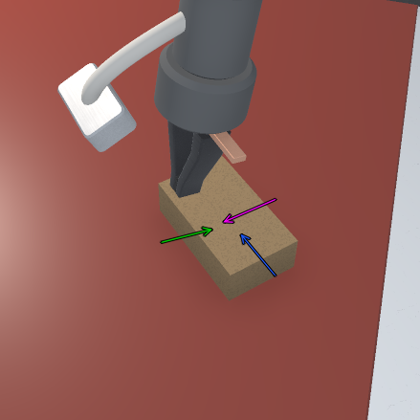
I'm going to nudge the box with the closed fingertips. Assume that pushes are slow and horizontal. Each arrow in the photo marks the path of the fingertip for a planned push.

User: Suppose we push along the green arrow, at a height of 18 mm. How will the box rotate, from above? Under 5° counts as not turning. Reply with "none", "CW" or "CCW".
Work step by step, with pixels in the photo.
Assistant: The push goes from (161, 242) to (211, 229).
In the photo, it goes mostly right.
The center of mass is at (225, 224).
The push's line passes through the center of mass.
Pushing right, through the center of mass, slides it with almost no turn.
Answer: none
